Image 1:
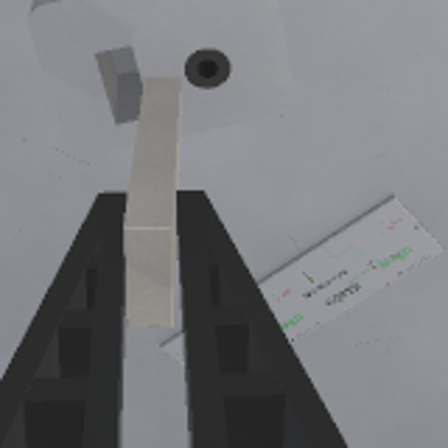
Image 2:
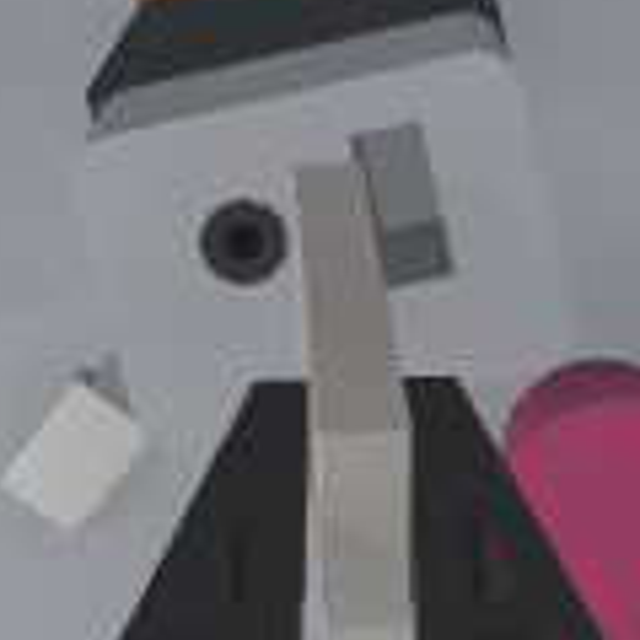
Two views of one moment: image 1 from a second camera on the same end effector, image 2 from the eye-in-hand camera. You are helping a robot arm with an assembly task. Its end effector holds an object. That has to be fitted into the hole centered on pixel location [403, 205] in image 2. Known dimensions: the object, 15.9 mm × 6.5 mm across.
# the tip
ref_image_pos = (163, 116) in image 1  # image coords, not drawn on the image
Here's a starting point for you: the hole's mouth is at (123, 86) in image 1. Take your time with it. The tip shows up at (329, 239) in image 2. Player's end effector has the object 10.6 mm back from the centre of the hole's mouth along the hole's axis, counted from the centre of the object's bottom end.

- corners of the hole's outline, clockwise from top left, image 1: (94, 53), (131, 45), (151, 117), (115, 124)
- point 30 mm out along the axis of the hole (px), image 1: (120, 182)
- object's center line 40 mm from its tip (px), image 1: (151, 243)
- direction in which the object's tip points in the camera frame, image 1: [0.03, -0.33, 0.94]
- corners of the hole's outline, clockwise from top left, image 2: (349, 136), (420, 119), (456, 274), (386, 290)
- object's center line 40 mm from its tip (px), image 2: (358, 469)
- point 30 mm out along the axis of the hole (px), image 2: (414, 310)
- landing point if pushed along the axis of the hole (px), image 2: (330, 206)
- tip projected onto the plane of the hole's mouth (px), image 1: (161, 85)
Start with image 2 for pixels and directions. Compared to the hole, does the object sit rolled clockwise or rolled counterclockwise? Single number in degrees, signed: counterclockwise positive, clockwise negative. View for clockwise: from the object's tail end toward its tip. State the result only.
-12
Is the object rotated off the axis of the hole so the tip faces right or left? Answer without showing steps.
left
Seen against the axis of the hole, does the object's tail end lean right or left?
right
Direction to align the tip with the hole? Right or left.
right
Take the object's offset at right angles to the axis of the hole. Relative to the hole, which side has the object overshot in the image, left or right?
Left
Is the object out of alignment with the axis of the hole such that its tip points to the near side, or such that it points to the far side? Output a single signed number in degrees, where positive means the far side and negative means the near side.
-7
